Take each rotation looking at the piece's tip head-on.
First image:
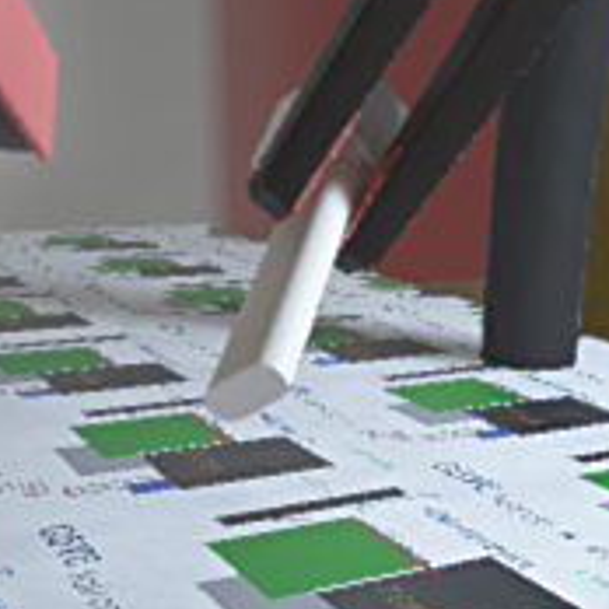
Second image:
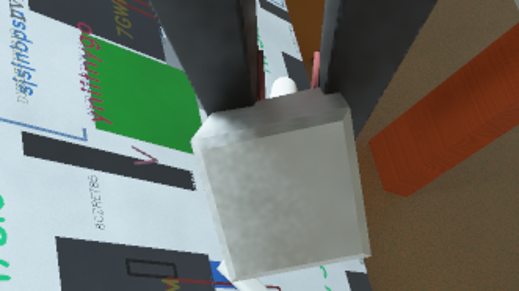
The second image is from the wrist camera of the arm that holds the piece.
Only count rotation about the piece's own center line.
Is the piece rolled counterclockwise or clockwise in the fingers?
clockwise
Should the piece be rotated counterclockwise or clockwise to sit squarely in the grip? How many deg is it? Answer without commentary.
13.4° counterclockwise
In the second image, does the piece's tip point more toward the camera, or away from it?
away
